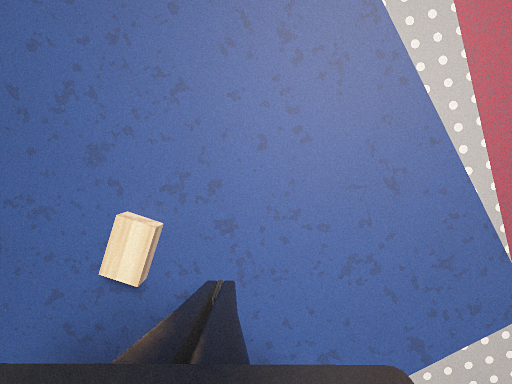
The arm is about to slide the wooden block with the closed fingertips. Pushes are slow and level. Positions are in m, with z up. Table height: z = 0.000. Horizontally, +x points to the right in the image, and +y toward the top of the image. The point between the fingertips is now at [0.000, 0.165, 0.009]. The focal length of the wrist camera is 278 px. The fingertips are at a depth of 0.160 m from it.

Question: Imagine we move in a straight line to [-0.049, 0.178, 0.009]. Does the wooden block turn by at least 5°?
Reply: Yes

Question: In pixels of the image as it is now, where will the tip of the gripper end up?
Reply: [136, 270]

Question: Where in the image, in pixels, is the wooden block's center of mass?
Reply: [132, 248]

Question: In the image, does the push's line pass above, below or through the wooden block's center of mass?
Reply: Below it
